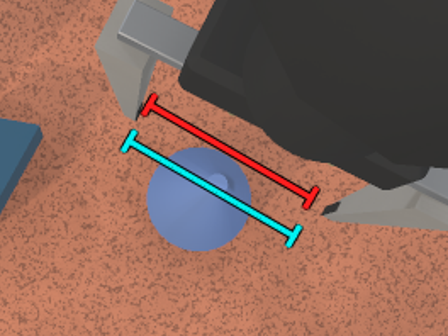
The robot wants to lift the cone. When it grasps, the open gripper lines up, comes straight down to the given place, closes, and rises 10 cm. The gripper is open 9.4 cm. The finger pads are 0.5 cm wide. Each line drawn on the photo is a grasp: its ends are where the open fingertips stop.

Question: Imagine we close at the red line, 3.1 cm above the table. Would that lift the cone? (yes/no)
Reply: no
